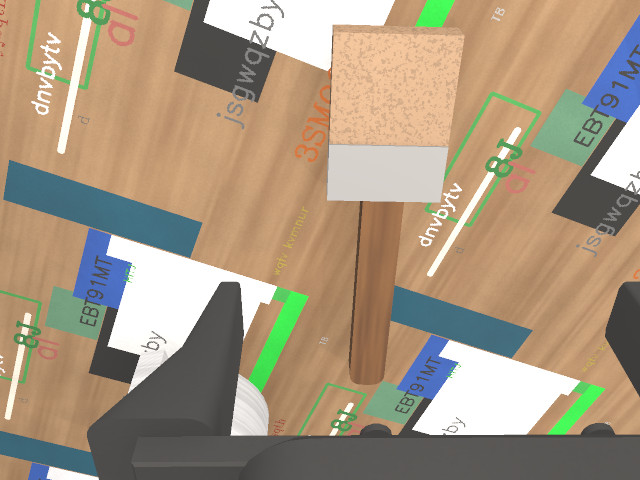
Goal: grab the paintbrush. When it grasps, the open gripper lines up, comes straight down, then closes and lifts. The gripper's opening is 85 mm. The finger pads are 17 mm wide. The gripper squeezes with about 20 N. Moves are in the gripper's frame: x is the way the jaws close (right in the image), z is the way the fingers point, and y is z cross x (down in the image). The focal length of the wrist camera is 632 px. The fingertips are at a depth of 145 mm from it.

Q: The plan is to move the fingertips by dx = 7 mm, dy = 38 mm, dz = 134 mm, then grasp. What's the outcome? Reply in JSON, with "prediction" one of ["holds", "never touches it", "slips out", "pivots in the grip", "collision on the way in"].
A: {"prediction": "holds"}

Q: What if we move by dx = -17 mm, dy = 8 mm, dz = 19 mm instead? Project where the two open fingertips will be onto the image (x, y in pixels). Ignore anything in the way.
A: (185, 286) and (510, 286)

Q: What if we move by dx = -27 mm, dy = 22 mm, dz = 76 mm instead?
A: (188, 219) and (432, 220)

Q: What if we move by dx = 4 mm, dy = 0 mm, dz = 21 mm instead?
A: (267, 256) and (595, 257)

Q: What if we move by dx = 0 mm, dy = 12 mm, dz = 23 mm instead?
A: (252, 291) and (566, 292)

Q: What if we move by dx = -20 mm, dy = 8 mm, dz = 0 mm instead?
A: (159, 336) and (519, 336)

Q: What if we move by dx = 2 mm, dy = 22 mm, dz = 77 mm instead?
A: (270, 220) and (512, 221)

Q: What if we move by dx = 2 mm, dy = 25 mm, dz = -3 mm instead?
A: (254, 395) and (597, 395)
